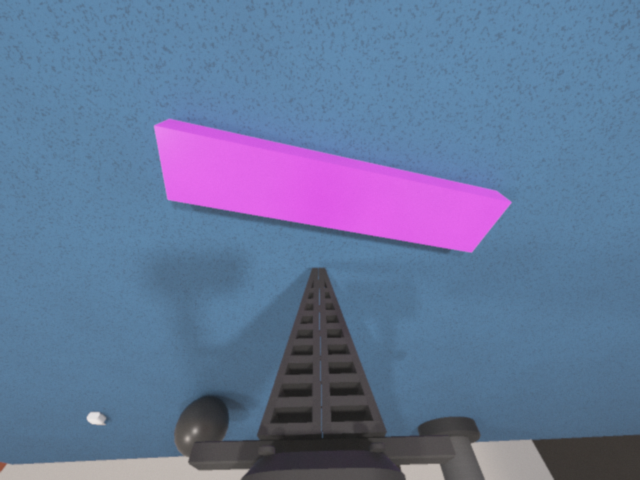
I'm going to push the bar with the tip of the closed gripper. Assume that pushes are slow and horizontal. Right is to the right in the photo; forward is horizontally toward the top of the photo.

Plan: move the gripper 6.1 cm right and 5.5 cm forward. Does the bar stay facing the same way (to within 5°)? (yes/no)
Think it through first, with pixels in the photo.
The push goes from (318, 269) to (434, 194).
In the photo, it goes mostly right.
The center of mass is at (341, 195).
The push's line passes below the center of mass.
Pushing right, below the center of mass, turns it counterclockwise.
Answer: no

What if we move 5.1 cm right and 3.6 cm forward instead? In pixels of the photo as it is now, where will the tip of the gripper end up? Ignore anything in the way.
(407, 224)
